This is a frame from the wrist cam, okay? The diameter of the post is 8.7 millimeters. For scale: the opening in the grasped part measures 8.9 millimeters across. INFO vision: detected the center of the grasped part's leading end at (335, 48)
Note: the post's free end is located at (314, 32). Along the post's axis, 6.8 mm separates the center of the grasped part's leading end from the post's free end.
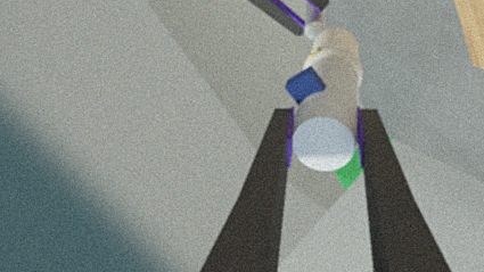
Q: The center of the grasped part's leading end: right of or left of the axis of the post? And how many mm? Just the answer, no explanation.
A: 9 mm right

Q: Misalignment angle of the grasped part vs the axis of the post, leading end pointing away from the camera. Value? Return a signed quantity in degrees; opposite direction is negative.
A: 1

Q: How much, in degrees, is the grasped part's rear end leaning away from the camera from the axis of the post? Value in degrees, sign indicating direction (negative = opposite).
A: -1

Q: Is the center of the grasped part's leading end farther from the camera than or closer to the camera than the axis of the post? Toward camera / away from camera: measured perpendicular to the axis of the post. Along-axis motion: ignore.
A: farther

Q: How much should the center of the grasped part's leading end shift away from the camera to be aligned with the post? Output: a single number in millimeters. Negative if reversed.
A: -5

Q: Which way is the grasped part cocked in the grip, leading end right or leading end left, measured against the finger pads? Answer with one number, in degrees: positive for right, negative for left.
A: 4
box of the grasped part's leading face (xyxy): [313, 27, 358, 69]
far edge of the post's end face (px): (314, 40)
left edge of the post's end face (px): (305, 32)
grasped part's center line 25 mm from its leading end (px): (332, 73)
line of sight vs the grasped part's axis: 22°
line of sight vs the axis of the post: 21°
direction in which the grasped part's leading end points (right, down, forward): [0.14, -0.43, 0.89]
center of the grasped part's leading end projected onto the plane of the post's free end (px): (335, 42)
